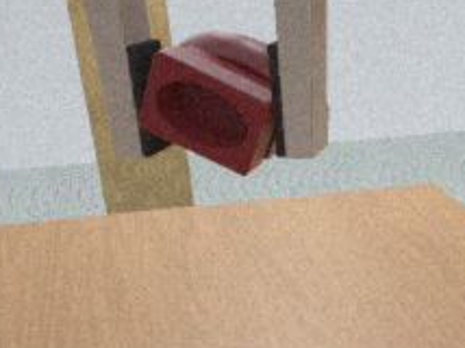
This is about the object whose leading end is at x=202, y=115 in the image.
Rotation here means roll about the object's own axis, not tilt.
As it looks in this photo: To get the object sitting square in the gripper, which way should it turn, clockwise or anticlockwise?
Anticlockwise
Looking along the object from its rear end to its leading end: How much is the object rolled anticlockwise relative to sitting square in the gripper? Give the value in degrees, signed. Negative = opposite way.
24.4
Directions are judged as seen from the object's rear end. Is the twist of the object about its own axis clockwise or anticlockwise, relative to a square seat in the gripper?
Anticlockwise
